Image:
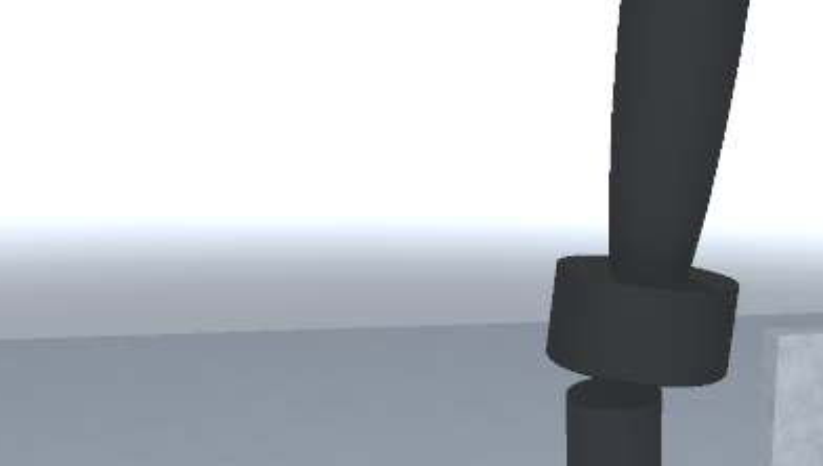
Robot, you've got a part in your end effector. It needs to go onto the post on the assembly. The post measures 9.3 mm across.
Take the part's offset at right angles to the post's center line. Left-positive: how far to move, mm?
2.2 mm

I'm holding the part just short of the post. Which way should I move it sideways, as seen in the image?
Left.

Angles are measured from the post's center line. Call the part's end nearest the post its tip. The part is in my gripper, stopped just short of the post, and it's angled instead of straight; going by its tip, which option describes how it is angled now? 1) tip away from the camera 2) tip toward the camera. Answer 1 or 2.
2

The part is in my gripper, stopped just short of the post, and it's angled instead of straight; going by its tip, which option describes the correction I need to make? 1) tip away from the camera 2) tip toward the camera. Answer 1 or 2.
1

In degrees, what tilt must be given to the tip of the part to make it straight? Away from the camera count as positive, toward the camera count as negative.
+6°

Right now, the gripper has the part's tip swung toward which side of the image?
Left
